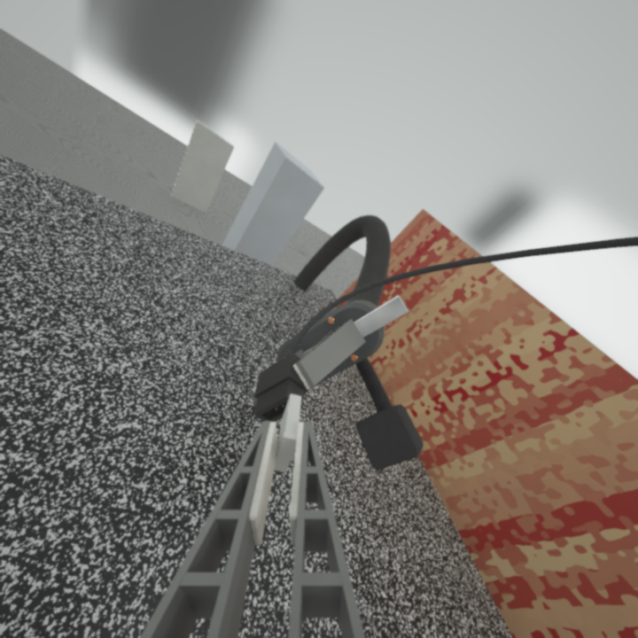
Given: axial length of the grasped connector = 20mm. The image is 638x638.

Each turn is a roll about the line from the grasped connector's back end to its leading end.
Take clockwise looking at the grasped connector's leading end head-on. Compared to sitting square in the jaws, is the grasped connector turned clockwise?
No
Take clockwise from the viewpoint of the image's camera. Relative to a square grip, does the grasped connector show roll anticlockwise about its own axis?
No
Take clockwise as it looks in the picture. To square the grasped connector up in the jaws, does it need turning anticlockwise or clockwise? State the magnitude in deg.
Anticlockwise, 16.6°
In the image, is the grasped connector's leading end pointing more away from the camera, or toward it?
Away
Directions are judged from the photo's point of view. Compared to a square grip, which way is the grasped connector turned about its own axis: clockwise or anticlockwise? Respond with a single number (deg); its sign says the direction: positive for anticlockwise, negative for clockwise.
-16.6
